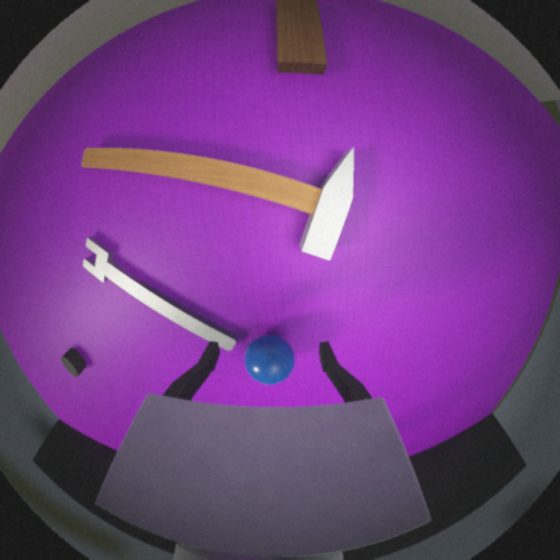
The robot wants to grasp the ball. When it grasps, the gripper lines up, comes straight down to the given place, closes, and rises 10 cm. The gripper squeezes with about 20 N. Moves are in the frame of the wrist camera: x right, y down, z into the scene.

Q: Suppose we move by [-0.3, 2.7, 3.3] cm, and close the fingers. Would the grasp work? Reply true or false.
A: true
